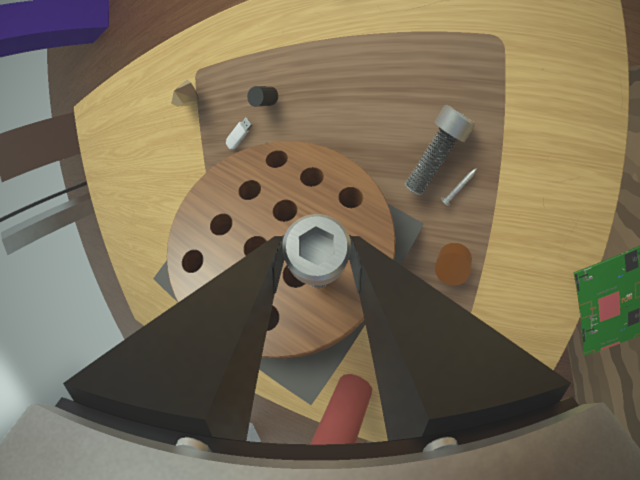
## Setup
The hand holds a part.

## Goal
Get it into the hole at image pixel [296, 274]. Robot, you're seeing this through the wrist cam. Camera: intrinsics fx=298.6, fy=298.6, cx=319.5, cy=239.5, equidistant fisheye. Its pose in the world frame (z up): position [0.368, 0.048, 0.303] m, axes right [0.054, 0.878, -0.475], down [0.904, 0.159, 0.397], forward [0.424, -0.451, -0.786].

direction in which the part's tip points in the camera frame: [0.00, 0.27, 0.96]
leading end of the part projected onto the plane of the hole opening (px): (319, 279)
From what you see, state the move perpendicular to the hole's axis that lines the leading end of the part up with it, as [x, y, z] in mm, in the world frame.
[-3.1, -17.1, 5.0]
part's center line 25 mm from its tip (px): (317, 268)
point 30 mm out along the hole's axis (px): (290, 261)
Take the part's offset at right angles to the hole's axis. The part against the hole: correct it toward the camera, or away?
away
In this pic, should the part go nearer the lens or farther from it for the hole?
Farther
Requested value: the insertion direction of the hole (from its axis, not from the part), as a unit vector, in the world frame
[0.74, -0.31, -0.59]
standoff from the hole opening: 13 mm
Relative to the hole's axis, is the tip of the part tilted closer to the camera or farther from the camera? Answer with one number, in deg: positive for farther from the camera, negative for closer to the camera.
7.7
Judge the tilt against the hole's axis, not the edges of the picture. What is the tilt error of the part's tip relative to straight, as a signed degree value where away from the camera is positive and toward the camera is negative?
+7.7°
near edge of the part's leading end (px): (322, 286)
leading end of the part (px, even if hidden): (318, 274)
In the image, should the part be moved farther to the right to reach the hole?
No
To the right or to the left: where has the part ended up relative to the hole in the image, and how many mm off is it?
To the right, 15 mm
